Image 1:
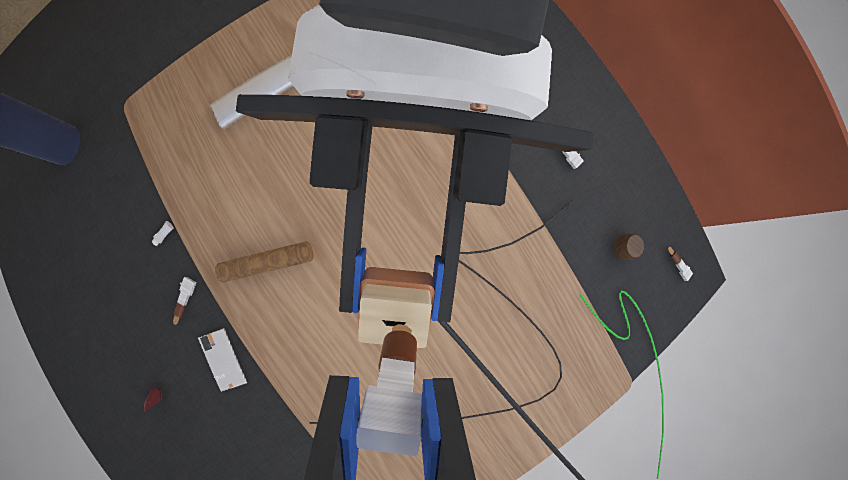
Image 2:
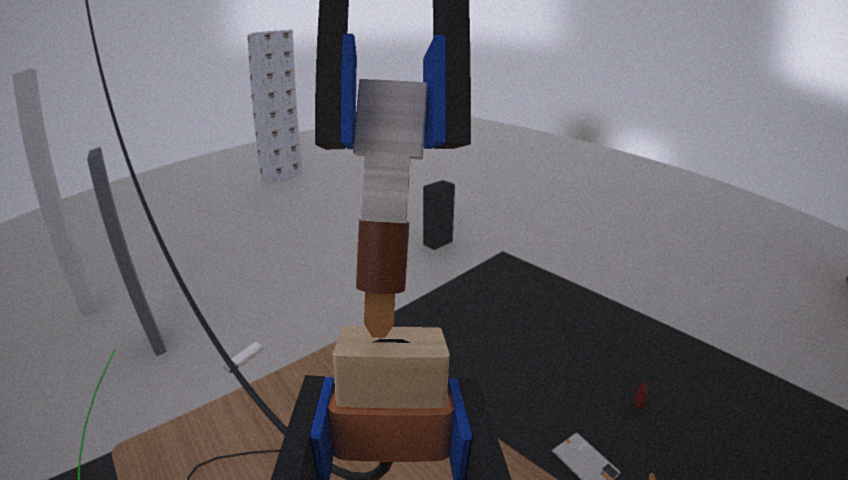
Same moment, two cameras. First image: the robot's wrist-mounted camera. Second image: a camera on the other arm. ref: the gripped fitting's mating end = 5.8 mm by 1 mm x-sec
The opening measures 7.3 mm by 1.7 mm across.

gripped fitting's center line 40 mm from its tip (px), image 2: [390, 129]
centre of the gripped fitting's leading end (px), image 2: [378, 337]
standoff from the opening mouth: 1 mm
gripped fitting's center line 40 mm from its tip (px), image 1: [391, 414]
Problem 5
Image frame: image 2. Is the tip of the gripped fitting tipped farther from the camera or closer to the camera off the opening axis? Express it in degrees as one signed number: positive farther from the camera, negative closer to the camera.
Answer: -1.6
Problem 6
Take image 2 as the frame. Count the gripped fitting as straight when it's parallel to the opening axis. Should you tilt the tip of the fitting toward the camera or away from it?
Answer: away
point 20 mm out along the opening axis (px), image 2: [393, 240]
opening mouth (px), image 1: [394, 323]
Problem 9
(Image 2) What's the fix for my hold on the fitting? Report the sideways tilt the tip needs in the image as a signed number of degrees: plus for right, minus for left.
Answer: 2.2°
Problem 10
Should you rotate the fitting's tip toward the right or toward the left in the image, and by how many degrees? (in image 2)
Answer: Toward the right, 2.2°
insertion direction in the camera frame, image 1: [-0.03, -0.27, 0.96]
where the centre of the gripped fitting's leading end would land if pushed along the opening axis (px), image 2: [378, 340]
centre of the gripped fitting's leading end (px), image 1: [402, 325]
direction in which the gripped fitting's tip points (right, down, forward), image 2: [-0.07, 0.99, 0.11]
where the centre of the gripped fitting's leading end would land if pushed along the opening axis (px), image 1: [402, 324]
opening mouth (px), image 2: [391, 340]
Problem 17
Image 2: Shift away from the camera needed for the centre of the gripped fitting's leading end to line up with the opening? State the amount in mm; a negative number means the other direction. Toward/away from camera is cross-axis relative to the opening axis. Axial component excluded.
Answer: 0
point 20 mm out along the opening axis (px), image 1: [390, 359]
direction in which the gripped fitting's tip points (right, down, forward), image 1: [0.01, -0.29, 0.96]
